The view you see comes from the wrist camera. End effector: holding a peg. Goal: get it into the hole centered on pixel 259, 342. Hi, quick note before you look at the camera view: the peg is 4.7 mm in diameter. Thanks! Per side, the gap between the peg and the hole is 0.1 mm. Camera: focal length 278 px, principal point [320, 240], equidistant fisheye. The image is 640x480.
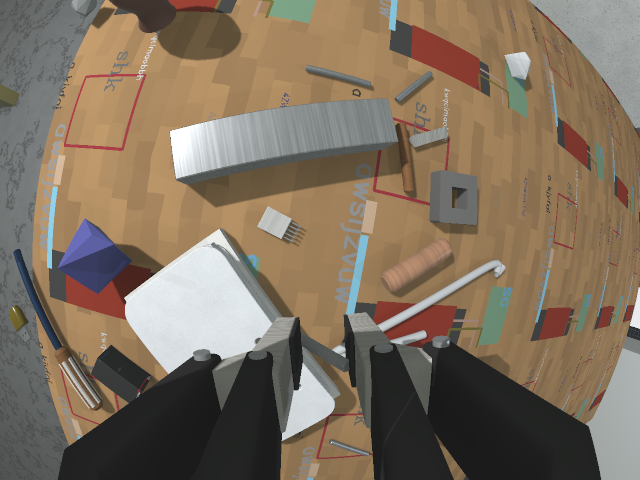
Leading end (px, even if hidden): [276, 322]
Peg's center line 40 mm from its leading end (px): [335, 359]
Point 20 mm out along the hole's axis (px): [259, 359]
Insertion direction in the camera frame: [-0.20, -0.08, 0.98]
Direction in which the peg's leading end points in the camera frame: [-0.64, -0.11, 0.76]
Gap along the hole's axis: 24.5 mm
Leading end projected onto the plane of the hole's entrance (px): [274, 306]
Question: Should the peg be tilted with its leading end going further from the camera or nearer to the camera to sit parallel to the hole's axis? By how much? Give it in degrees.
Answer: Further, 3°
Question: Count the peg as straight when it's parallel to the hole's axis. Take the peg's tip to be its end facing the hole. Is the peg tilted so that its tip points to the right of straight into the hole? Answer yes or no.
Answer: no
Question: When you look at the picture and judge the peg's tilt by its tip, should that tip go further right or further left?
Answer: The tip should go further right.
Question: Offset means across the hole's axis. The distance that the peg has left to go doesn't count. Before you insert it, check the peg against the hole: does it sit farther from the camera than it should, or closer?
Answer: Closer
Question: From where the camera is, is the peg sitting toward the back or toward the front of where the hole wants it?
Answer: front
